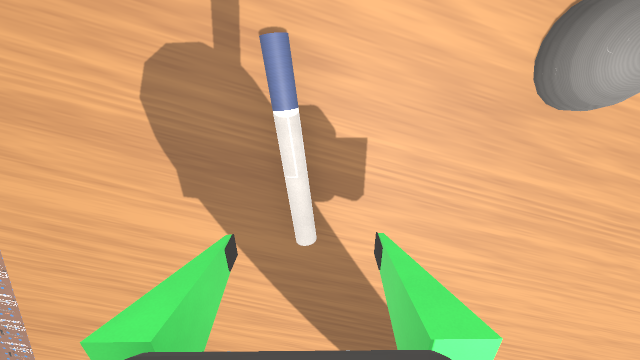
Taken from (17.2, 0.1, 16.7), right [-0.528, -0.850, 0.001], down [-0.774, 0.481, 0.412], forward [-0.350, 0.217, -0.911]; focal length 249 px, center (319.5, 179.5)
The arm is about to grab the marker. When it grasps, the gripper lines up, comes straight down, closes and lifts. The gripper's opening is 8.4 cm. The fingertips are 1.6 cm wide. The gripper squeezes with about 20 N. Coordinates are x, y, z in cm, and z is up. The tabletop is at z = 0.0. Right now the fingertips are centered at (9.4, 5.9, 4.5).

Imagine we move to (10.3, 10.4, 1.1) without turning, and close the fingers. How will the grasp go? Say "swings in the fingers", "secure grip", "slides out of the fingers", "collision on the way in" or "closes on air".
collision on the way in

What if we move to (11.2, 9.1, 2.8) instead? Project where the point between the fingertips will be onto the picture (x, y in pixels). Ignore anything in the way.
(253, 228)

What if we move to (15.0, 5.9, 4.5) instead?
(247, 171)

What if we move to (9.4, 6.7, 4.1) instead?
(295, 244)
